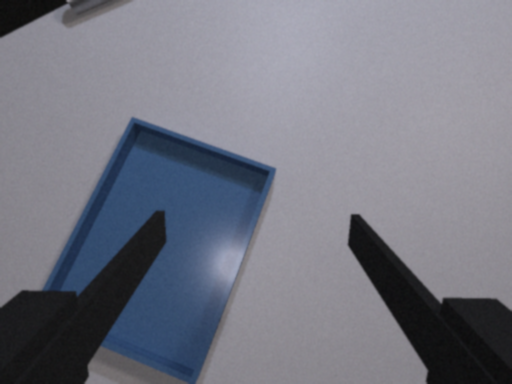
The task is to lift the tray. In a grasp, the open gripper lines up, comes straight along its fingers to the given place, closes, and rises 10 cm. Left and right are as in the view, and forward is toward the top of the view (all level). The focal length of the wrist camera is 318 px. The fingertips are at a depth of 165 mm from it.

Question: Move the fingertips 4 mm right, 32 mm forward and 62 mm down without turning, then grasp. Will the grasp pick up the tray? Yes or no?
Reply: No

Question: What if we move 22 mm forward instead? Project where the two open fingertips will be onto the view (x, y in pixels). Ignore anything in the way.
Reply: (169, 184) and (345, 188)

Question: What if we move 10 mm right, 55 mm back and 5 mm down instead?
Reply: (180, 338) and (373, 341)

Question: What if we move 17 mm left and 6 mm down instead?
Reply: (137, 227) and (313, 230)

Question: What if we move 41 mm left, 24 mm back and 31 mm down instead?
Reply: (108, 273) and (267, 275)

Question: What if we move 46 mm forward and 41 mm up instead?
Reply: (148, 104) and (368, 109)

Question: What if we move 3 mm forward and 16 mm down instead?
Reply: (174, 224) and (339, 227)

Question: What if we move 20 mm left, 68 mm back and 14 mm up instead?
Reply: (98, 379) and (321, 382)

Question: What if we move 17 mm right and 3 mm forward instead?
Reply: (199, 219) and (380, 222)
